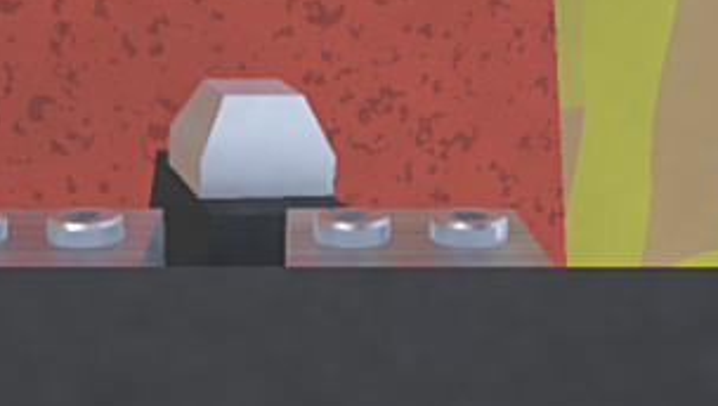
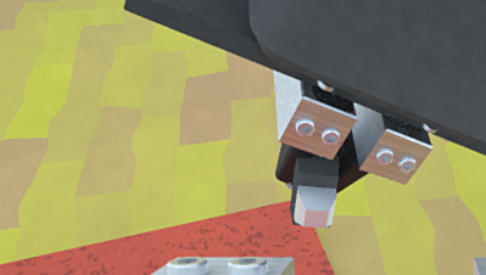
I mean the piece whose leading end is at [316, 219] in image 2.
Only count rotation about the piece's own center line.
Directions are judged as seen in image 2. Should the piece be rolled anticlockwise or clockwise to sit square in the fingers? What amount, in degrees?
18° clockwise
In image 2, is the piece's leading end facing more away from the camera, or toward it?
Toward
